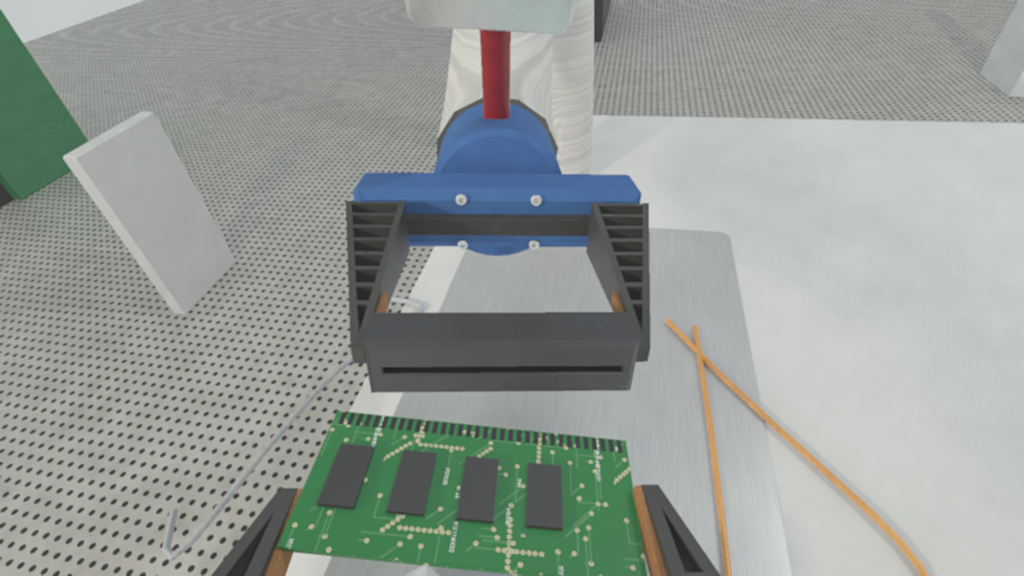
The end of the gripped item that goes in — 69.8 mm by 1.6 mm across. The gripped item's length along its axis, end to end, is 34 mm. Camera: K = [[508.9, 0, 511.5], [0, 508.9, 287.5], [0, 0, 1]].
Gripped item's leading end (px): (481, 427)
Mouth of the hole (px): (503, 370)
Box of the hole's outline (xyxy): [384, 366, 621, 374]
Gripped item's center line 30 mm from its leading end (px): (465, 549)
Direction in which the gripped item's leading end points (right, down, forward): [0.05, -0.56, 0.82]
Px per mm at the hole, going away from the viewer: 2.6
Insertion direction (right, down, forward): [-0.03, -0.52, 0.85]
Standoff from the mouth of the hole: 27.1 mm
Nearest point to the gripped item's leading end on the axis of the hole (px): (506, 442)
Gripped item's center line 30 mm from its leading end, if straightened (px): (478, 545)
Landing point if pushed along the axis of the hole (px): (483, 355)
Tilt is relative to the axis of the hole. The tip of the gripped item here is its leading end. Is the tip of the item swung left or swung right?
It's swung right.
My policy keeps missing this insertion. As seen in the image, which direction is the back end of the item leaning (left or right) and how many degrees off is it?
Left, 5 degrees
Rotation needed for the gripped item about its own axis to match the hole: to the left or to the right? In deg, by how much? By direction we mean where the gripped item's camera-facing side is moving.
Left, 4°
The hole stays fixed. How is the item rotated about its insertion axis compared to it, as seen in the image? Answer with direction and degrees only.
clockwise 4 degrees
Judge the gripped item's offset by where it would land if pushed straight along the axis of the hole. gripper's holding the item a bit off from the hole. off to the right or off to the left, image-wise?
to the left
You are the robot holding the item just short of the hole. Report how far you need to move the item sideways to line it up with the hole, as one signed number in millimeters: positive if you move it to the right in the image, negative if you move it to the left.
+5.9 mm
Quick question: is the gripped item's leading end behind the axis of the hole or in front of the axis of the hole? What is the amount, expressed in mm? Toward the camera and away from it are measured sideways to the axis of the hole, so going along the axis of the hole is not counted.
In front, 5.6 mm
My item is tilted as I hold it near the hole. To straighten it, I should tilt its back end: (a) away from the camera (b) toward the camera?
b
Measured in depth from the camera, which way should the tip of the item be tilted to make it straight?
Away from the camera
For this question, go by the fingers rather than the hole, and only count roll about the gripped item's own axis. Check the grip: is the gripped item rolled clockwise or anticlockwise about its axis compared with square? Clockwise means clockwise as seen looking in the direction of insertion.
Clockwise
